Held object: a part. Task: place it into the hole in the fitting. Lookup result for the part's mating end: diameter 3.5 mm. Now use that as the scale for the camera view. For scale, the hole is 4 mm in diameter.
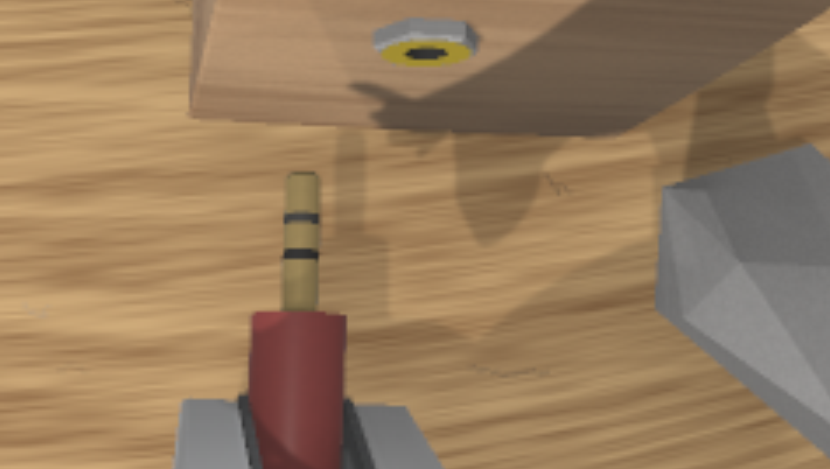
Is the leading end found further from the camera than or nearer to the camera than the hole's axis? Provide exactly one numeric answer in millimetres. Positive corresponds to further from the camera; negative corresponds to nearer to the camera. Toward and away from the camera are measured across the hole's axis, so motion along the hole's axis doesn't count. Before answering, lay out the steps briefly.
Leading end at (303, 173), hole at (426, 53)
Gap along the axis ≈ 9.2 mm
Pushed straight in, it lands at (305, 83)
Its miss has a component of 29.4 px further from the camera
Scale that way ≈ 2.88 px/mm
Offset = 29.4 / 2.88 = 10.2 mm
Answer: 10.2
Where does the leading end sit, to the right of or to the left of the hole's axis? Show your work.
Leading end at (303, 173), hole at (426, 53)
Gap along the axis ≈ 9.2 mm
Pushed straight in, it lands at (305, 83)
Its miss has a component of 120.6 px to the left
Scale that way ≈ 10.44 px/mm
Offset = 120.6 / 10.44 = 11.6 mm
Answer: Left
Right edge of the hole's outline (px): (448, 53)
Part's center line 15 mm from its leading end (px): (298, 326)
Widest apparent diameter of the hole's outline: 44 px
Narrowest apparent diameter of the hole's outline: 13 px
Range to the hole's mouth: 11.0 cm
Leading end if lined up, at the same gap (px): (427, 152)
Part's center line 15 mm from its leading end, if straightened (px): (298, 326)
